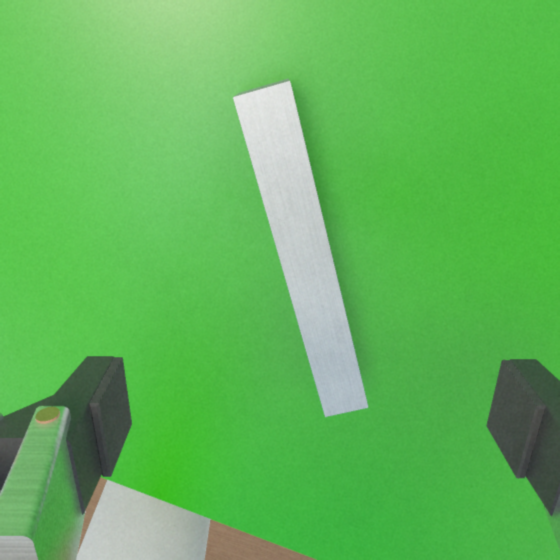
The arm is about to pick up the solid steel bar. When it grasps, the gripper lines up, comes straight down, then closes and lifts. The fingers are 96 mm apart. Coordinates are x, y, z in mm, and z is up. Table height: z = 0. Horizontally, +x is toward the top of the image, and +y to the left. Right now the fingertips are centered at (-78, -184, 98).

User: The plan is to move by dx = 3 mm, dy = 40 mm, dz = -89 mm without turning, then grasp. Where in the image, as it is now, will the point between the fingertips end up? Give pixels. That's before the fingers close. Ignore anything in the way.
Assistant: (203, 256)

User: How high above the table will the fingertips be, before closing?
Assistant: 8 mm

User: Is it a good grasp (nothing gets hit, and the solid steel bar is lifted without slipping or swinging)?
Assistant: No.

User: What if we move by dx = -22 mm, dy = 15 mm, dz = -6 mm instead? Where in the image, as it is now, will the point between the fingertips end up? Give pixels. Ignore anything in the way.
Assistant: (257, 440)

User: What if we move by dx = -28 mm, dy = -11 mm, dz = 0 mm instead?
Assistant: (346, 472)

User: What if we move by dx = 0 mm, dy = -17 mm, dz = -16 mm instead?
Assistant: (367, 357)

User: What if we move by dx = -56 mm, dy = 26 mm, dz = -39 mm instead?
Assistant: (231, 449)

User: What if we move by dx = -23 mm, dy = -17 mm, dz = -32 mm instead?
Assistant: (351, 387)

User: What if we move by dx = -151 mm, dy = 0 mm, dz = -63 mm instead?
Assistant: (295, 558)
